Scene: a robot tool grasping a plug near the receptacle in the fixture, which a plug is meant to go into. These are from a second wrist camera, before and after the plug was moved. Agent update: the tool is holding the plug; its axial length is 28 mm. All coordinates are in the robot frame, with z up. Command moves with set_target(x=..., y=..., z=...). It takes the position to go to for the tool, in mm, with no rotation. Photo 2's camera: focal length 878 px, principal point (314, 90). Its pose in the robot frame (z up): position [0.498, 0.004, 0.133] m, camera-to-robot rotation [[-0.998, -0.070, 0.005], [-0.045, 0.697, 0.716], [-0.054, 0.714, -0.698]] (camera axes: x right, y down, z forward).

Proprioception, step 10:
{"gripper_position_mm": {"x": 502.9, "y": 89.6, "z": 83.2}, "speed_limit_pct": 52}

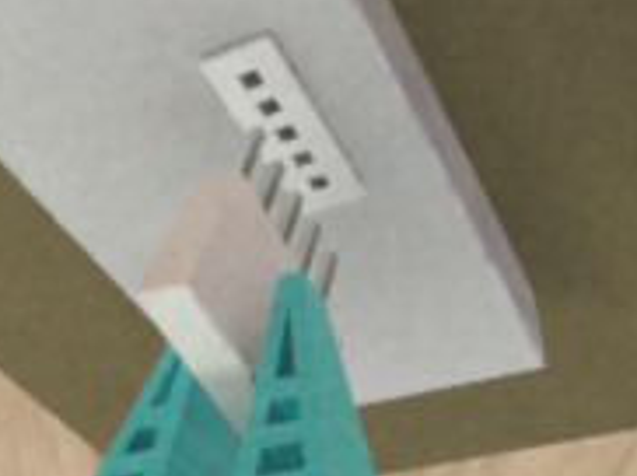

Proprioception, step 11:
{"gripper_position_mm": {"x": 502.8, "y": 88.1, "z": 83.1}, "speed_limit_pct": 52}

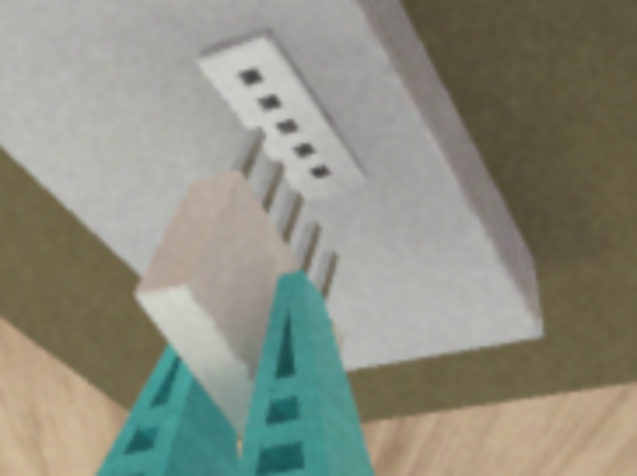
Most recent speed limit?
52%

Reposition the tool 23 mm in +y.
set_target(x=502.8, y=111.1, z=83.1)
